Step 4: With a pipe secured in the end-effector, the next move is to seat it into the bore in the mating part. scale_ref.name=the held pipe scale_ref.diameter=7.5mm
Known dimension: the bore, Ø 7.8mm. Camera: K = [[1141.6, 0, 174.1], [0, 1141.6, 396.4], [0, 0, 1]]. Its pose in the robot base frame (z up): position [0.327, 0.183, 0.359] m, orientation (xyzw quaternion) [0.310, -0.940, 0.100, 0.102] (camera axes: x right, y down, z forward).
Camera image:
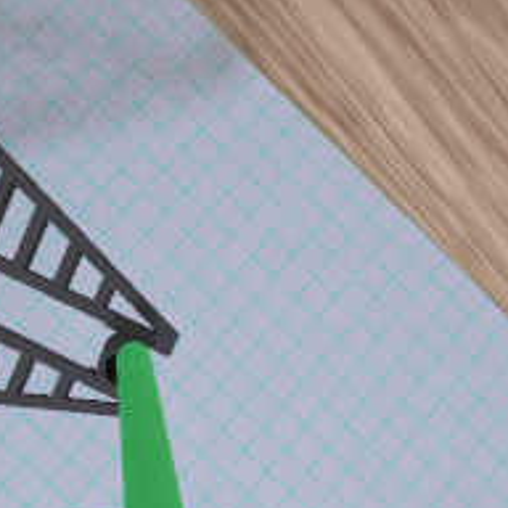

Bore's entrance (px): (120, 370)
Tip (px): (133, 358)
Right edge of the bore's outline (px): (138, 370)
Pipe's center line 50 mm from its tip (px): (140, 410)
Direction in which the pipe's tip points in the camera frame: [-0.06, -0.21, 0.98]
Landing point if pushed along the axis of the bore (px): (134, 354)
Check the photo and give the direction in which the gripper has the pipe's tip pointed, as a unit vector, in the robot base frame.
[0.05, -0.38, -0.92]
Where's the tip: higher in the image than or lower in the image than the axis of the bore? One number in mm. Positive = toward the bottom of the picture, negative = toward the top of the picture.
-3.5
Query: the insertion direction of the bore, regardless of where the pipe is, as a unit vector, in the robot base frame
[0.00, -0.41, -0.91]
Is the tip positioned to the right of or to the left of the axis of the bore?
Right
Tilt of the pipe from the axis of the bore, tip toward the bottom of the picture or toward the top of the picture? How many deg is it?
0 degrees
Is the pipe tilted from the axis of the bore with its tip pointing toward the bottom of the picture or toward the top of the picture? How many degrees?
0 degrees
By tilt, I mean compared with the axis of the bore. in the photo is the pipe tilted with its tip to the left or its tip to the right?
left
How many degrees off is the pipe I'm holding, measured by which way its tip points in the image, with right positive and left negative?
-3°
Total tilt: 3 degrees
